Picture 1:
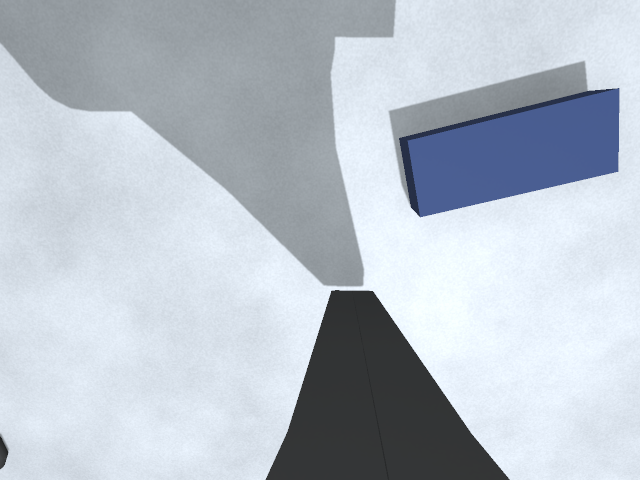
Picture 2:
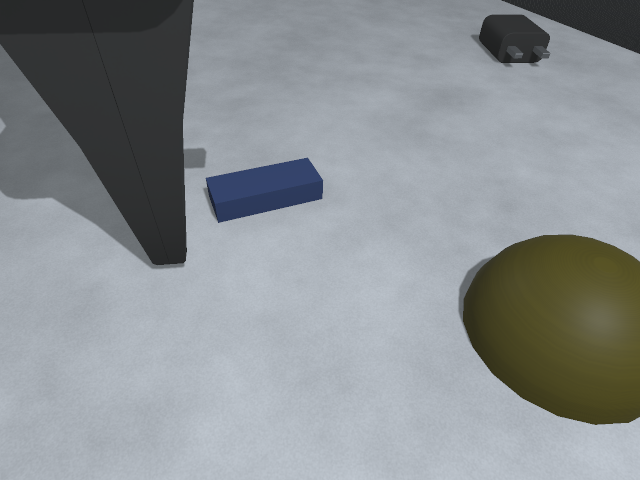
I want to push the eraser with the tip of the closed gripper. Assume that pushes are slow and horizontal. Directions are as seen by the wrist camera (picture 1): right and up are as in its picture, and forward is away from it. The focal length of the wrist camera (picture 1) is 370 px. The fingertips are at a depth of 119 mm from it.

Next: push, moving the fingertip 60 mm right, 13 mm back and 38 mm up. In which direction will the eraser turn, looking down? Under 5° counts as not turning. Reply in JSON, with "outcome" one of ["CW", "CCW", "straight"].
{"outcome": "CCW"}

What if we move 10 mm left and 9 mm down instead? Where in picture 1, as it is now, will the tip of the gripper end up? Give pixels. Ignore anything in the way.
(319, 325)

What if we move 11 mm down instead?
(352, 329)

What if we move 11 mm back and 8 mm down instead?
(354, 328)
